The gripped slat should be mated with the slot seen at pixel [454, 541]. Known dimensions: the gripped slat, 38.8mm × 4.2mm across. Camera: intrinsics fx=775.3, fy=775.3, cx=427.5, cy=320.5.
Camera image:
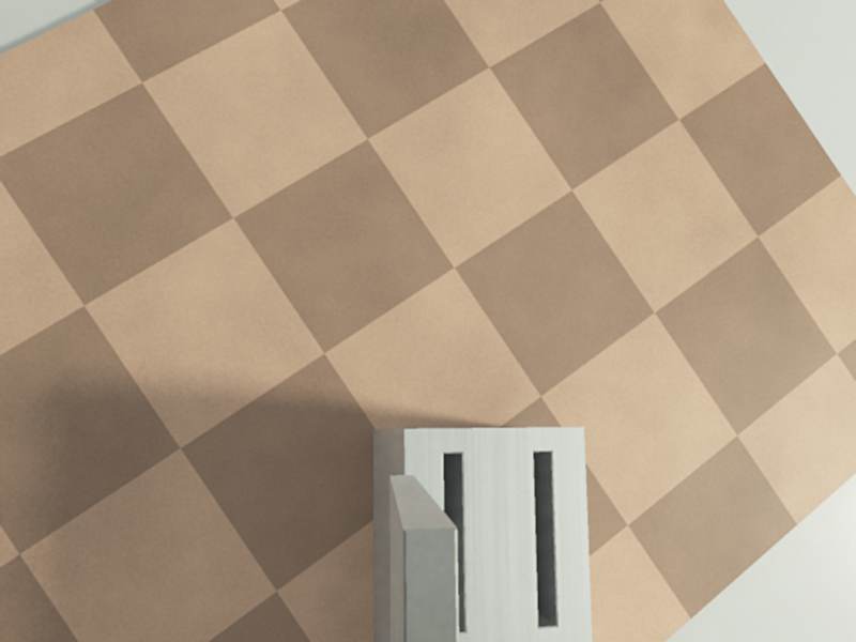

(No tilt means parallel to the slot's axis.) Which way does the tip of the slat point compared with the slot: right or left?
Right

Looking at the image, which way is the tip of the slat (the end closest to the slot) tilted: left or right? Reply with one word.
right

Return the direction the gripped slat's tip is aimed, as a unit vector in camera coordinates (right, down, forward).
[-0.06, 0.14, 0.99]

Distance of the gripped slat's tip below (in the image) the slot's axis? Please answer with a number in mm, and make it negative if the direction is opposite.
2.6

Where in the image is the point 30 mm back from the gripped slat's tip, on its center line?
[408, 632]

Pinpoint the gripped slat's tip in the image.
[402, 588]

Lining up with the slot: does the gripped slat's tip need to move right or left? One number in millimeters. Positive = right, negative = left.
18.1

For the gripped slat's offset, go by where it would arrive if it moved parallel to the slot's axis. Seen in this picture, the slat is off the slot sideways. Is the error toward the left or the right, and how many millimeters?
Toward the left, 18.1 mm

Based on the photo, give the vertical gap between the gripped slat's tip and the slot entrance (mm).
36.2 mm

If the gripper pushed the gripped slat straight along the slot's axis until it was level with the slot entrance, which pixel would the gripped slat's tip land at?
[374, 556]
